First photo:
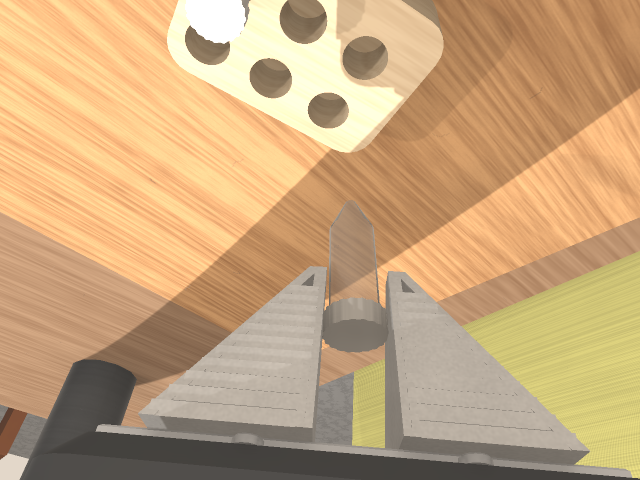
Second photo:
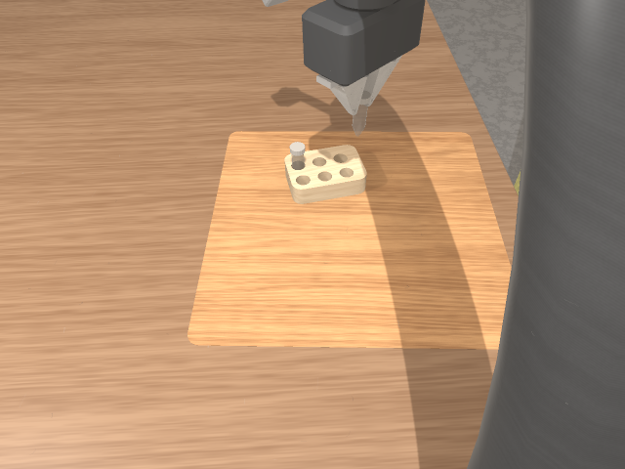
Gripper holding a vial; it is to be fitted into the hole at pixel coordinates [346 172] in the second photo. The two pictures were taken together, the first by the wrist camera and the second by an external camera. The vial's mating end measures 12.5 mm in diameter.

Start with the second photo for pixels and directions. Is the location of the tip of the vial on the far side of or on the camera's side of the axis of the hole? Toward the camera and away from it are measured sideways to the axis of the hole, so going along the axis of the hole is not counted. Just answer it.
Far side
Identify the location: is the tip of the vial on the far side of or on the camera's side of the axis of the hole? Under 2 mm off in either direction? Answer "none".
Far side
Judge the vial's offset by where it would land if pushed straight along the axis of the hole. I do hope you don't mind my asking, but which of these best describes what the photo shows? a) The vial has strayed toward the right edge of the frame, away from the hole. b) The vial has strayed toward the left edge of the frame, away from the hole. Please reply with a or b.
a
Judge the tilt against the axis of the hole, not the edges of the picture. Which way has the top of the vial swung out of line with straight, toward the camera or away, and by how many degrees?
Away from the camera, 2°
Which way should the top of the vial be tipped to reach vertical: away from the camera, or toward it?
toward
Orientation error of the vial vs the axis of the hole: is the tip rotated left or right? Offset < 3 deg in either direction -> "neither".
neither
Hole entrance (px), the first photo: (328, 111)
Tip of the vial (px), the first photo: (350, 203)
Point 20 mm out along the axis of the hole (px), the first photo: (324, 145)
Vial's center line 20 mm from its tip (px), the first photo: (352, 255)
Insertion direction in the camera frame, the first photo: [0.08, -0.74, 0.66]
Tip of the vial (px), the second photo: (357, 135)
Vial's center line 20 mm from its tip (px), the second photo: (359, 117)
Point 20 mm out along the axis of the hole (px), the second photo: (347, 157)
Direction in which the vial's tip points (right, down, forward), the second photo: [-0.03, 0.68, 0.74]
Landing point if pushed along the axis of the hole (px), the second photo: (355, 169)
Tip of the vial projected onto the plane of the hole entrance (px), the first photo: (354, 119)
